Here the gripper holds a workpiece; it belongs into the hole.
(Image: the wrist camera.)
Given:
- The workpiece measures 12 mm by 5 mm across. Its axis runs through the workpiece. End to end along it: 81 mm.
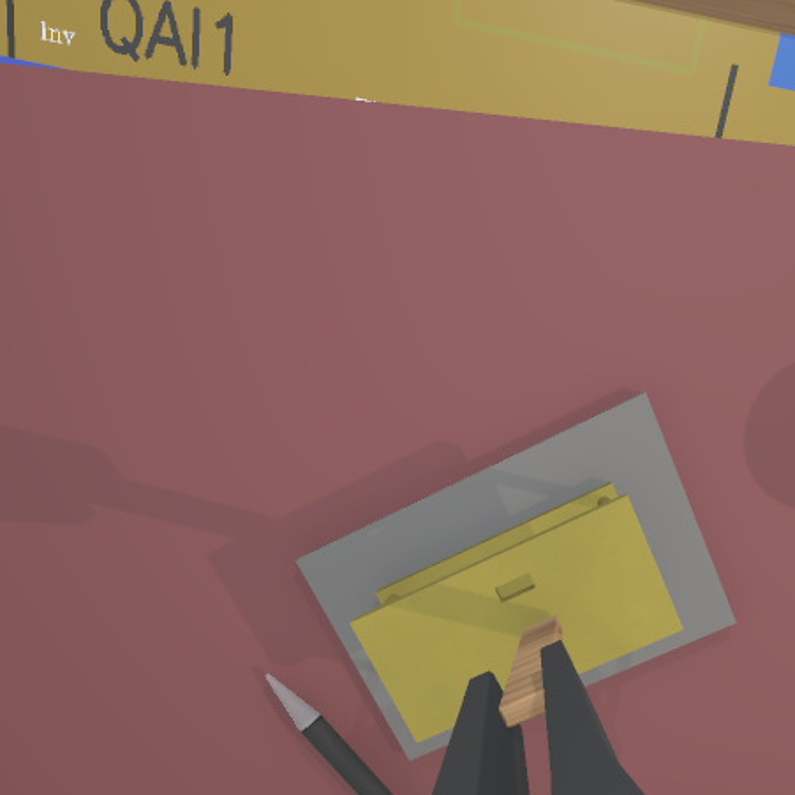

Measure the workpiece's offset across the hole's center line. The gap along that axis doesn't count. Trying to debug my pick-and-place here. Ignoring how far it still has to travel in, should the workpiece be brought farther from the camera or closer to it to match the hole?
Closer
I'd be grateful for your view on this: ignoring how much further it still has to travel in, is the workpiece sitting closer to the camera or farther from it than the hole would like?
farther
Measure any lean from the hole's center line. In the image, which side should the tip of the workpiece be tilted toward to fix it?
Left
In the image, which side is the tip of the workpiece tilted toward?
Right
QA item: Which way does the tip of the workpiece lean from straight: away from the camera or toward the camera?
The tip leans 6° away from the camera.
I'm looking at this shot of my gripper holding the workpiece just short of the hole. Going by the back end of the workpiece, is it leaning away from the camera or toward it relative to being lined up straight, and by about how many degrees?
Toward the camera, 6°
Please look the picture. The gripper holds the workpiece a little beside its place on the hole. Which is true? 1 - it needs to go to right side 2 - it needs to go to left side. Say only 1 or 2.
2
